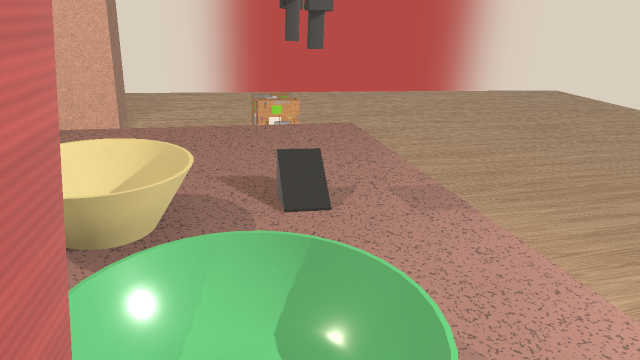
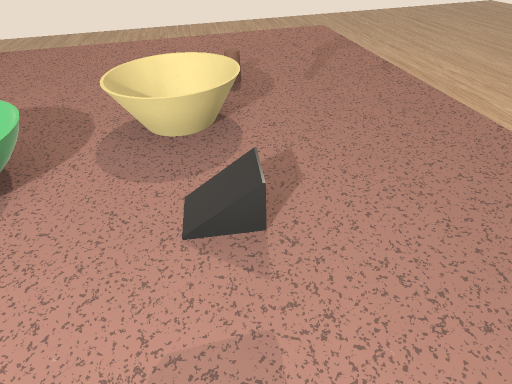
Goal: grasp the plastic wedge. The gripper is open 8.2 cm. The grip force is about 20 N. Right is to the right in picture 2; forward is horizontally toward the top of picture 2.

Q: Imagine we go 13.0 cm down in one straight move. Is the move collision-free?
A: Yes.
